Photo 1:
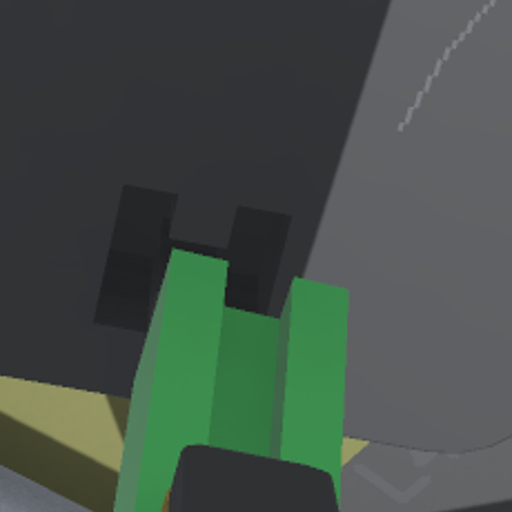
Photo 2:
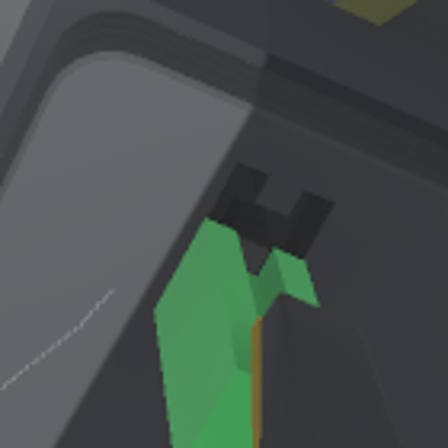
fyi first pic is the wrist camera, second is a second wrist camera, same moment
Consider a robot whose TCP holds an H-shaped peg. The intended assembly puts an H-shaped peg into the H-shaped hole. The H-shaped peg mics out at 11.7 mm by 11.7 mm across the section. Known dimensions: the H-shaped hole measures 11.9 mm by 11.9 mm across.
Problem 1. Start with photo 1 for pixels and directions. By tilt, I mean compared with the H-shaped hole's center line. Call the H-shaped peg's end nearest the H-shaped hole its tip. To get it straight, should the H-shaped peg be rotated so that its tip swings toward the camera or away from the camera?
Away from the camera
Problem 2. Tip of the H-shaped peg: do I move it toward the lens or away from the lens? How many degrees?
Away from the lens, 4°
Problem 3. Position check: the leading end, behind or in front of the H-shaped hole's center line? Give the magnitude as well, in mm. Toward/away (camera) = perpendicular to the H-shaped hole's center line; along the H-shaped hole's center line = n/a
in front, 2.3 mm
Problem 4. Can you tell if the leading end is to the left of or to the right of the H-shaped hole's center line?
right
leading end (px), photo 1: (239, 336)
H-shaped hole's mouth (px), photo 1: (191, 270)
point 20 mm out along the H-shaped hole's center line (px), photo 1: (179, 452)
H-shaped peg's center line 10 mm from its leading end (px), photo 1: (228, 441)
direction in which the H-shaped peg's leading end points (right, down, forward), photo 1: [0.06, -0.51, 0.86]
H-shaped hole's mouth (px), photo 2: (262, 226)
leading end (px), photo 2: (229, 285)
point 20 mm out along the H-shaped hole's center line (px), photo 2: (272, 321)
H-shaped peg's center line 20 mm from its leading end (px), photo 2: (250, 380)
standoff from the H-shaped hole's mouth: 10.7 mm
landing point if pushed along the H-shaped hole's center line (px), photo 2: (226, 236)
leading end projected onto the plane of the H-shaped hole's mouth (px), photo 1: (242, 244)
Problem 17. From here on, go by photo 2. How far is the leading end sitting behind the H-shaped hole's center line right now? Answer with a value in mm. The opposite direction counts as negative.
0.9
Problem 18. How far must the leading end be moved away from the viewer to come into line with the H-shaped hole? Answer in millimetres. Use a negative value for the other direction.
-0.9
